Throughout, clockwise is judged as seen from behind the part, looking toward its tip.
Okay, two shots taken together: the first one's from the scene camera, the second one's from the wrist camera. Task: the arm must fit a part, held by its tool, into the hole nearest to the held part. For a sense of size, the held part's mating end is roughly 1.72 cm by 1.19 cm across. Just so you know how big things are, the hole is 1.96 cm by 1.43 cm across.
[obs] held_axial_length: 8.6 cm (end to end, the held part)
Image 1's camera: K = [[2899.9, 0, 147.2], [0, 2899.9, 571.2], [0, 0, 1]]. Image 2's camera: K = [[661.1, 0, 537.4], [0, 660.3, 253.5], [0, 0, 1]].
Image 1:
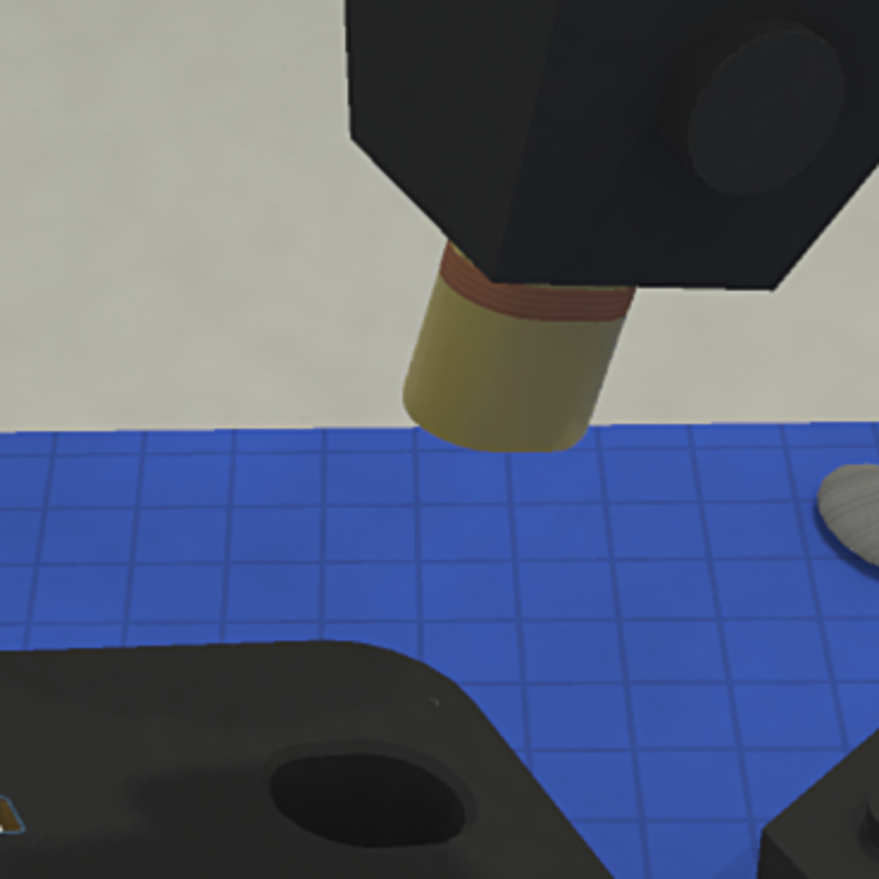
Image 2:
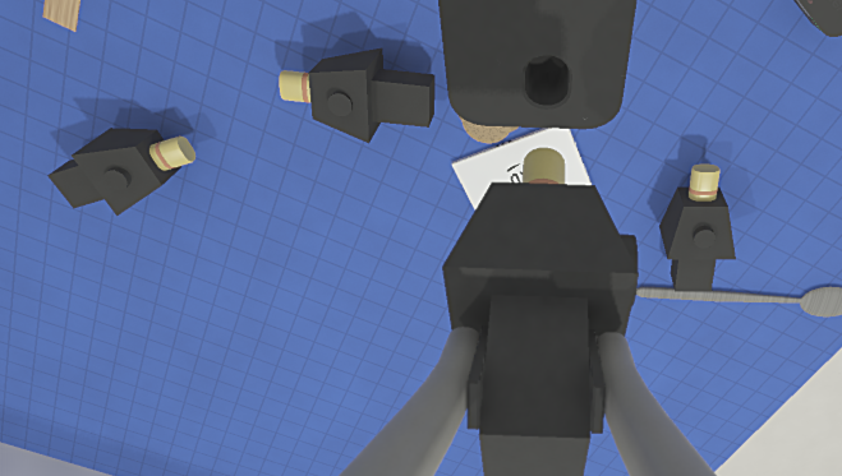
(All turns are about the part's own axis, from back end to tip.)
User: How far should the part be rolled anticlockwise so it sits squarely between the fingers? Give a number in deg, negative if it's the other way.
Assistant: 0
